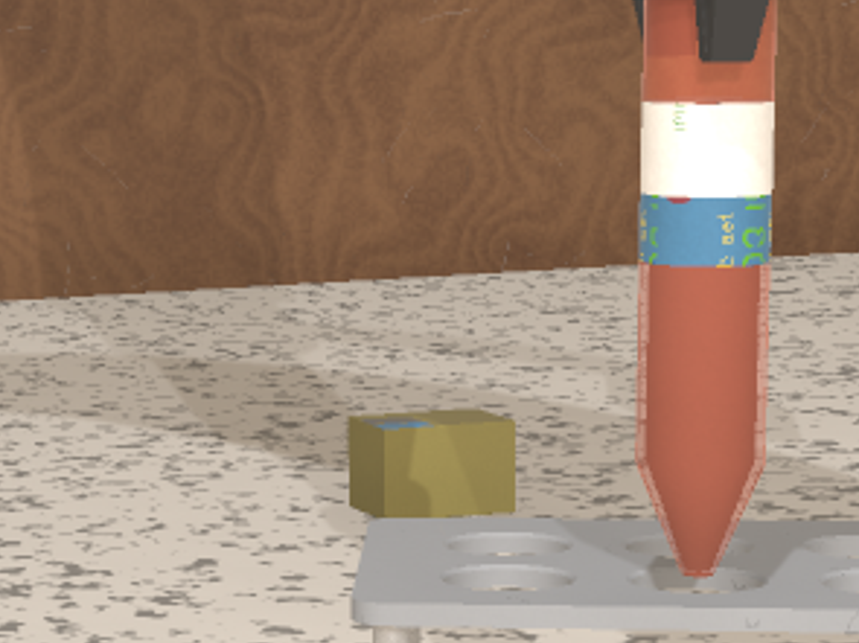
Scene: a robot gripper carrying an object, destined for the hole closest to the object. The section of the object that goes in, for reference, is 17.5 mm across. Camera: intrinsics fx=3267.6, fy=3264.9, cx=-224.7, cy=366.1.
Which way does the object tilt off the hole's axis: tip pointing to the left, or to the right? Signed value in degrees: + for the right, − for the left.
-1
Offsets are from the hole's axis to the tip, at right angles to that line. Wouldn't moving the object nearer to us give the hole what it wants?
No
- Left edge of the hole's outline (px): (630, 578)
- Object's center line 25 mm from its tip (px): (701, 398)
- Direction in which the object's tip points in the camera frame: [0.01, 0.99, 0.13]
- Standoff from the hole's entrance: 1.7 mm
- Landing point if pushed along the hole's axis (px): (697, 585)
